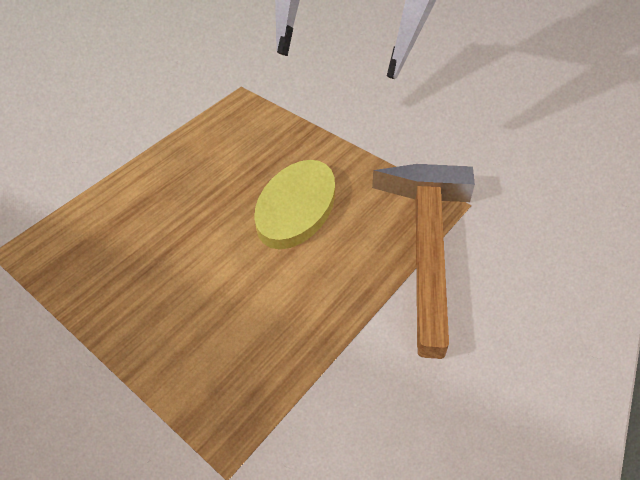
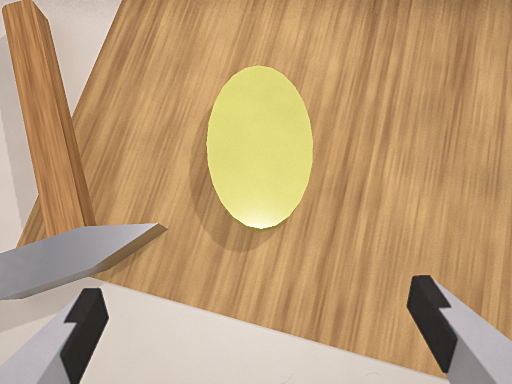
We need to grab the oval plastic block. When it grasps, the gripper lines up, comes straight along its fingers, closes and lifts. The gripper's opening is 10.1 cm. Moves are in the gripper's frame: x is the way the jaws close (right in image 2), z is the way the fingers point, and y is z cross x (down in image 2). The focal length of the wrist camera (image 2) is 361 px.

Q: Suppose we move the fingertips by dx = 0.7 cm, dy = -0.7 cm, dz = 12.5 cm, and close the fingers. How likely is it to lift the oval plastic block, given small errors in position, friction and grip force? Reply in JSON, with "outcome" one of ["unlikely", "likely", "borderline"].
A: {"outcome": "likely"}

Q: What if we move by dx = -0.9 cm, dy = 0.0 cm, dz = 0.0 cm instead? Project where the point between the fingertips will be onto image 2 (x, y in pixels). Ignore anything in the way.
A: (230, 298)

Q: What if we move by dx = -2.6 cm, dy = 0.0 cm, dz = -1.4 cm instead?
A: (171, 332)

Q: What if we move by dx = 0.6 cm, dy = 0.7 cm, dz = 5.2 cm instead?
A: (268, 231)

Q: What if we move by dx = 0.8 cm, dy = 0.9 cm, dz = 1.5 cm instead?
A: (277, 286)

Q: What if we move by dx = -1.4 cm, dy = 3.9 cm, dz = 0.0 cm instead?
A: (223, 377)

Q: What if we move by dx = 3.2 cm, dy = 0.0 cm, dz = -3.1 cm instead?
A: (384, 377)

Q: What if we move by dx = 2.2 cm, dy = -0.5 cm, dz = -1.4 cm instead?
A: (332, 314)
